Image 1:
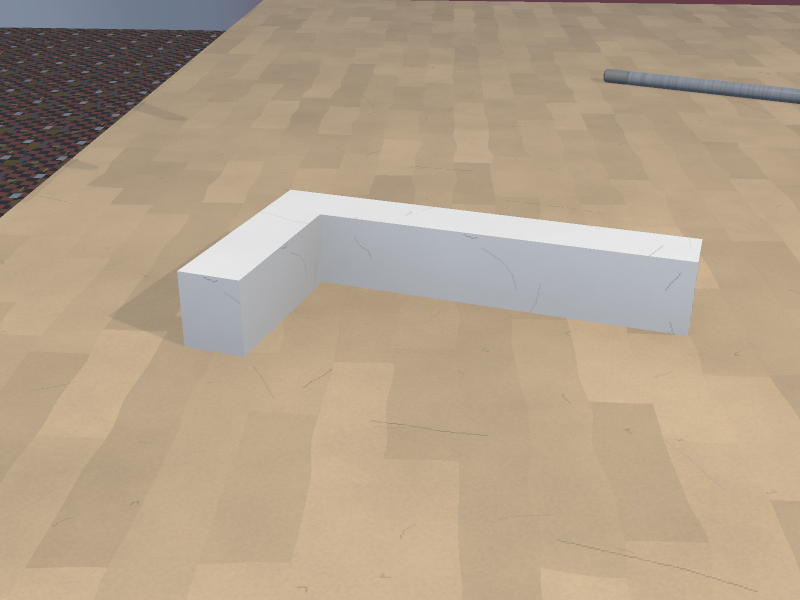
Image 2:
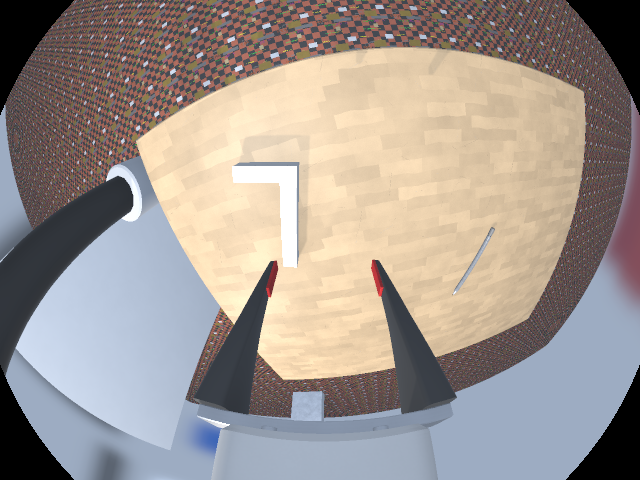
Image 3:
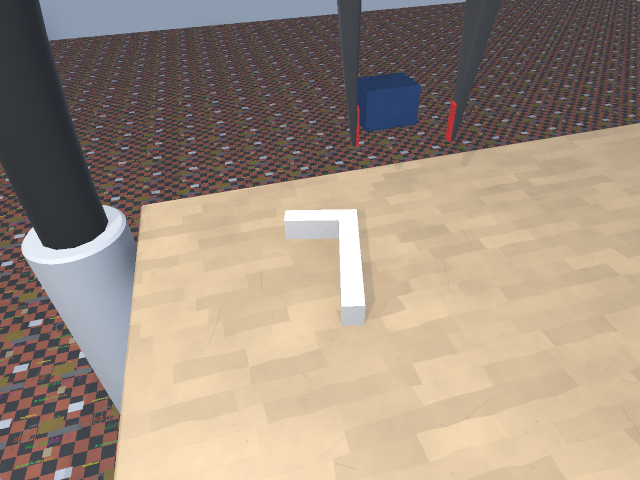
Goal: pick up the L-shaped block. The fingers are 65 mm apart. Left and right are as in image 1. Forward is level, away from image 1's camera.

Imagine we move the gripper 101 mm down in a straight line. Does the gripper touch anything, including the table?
Yes
